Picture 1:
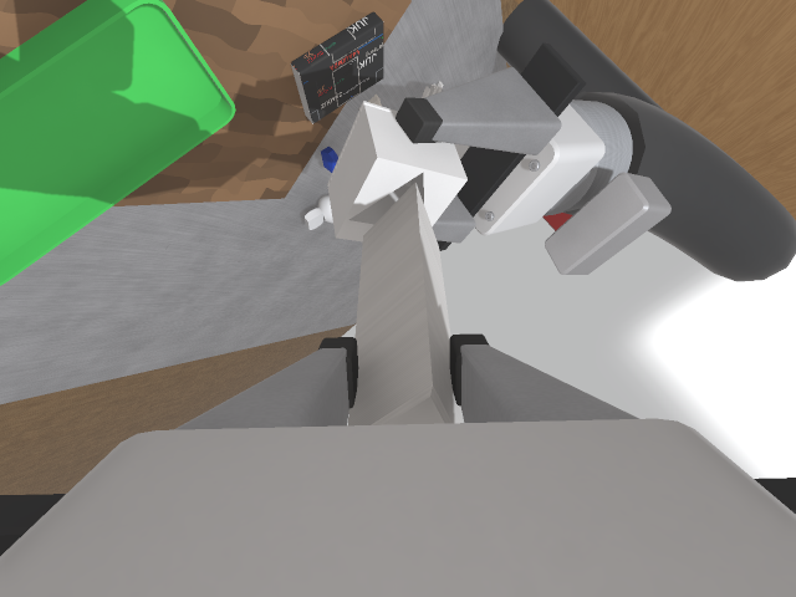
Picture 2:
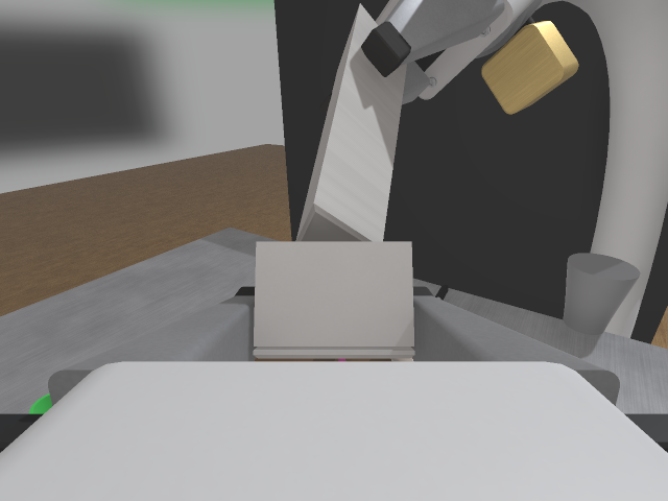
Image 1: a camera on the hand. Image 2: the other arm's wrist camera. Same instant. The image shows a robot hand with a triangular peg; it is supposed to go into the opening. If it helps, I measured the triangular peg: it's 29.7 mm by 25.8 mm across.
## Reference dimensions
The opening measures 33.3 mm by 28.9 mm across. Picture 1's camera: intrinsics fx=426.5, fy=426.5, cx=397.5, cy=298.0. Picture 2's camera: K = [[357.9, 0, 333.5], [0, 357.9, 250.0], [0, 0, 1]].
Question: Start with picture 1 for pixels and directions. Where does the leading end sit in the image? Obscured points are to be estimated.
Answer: (405, 221)
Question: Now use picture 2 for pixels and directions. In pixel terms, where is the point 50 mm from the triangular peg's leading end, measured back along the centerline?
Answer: (354, 113)
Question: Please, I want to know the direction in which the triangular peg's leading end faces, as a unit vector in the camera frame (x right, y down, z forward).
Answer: [-0.18, 0.90, -0.39]
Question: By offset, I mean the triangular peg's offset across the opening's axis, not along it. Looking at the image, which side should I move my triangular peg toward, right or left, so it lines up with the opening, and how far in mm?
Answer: Right, 1.3 mm
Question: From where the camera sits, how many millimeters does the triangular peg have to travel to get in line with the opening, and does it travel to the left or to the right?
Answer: 1.3 mm, to the right
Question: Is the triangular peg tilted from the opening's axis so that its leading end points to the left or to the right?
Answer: Left
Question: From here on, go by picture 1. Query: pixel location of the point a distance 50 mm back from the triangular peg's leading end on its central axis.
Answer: (410, 317)
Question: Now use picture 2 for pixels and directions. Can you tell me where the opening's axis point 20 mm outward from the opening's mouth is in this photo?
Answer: (334, 187)
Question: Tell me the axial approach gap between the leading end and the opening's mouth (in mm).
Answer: 3.7 mm
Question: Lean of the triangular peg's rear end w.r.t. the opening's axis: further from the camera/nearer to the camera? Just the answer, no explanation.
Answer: Further
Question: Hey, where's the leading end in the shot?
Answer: (329, 236)
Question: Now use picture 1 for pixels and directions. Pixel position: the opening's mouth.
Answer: (398, 210)
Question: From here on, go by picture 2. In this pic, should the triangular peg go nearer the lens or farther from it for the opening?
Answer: Farther
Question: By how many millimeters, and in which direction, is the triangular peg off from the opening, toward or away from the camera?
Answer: 2.8 mm toward the camera
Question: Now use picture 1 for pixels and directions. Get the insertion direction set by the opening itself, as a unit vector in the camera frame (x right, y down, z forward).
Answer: [-0.19, -0.85, 0.49]
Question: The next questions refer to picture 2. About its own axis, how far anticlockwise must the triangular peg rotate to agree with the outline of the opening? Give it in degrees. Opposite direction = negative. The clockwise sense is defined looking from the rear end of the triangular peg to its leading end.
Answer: -14
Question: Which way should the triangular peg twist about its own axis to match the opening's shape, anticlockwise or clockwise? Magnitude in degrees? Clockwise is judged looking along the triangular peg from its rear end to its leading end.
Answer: Clockwise, 14°
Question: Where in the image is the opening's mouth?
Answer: (334, 249)
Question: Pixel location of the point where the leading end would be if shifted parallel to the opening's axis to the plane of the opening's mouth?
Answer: (329, 248)
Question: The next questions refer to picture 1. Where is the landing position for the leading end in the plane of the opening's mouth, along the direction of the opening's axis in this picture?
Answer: (403, 213)
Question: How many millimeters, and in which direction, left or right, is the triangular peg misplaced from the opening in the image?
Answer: 1.5 mm, right
